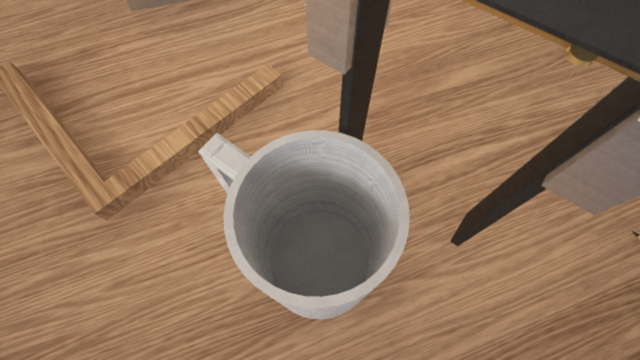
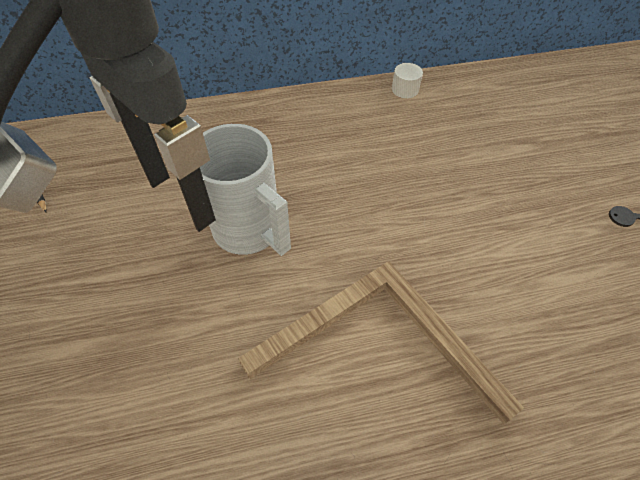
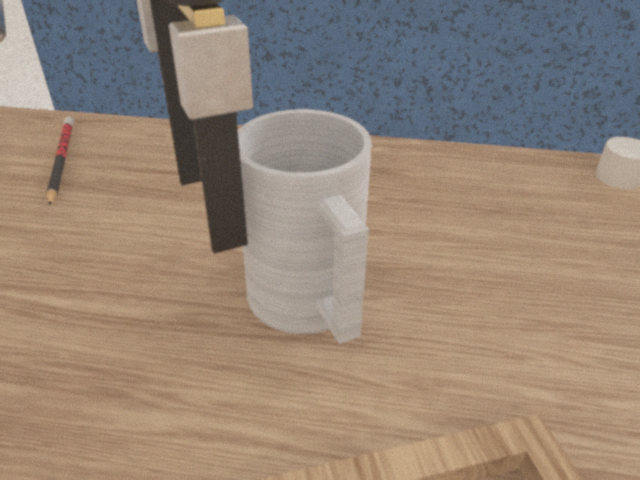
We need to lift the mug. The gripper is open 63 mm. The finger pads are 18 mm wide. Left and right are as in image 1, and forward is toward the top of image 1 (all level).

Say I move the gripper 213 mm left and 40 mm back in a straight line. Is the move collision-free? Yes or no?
No
